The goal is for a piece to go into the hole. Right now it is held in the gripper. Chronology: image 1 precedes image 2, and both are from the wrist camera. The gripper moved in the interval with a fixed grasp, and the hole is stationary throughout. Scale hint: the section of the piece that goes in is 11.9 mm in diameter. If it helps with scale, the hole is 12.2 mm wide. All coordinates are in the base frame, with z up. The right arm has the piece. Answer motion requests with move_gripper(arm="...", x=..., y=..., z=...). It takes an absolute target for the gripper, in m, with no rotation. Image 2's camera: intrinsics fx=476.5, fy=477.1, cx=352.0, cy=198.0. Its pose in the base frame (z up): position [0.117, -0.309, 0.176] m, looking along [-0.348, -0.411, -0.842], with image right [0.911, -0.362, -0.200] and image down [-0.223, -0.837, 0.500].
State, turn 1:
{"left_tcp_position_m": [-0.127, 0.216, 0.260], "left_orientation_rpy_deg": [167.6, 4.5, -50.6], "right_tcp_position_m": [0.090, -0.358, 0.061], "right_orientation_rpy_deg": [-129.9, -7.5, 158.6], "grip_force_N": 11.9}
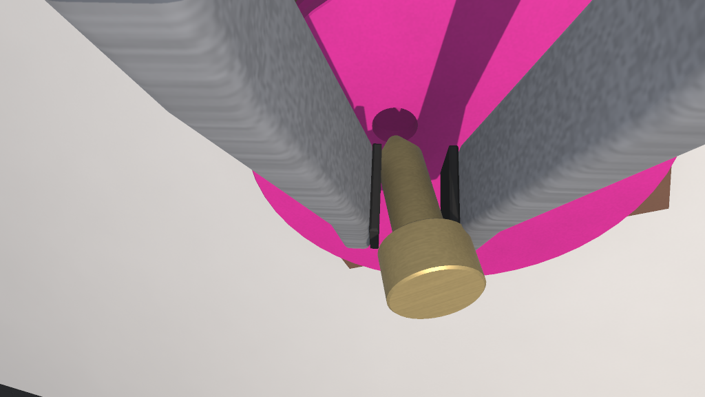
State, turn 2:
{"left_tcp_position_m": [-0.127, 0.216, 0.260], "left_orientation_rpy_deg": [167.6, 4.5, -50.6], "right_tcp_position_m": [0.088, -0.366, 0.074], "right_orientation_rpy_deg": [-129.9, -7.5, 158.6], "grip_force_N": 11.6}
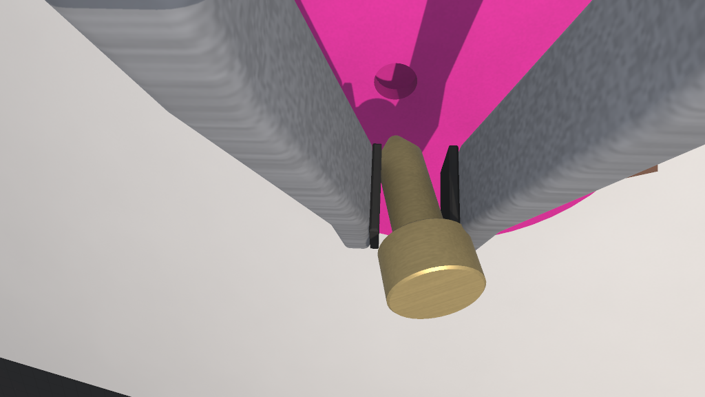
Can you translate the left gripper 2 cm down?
move_gripper(arm="left", x=-0.127, y=0.216, z=0.240)
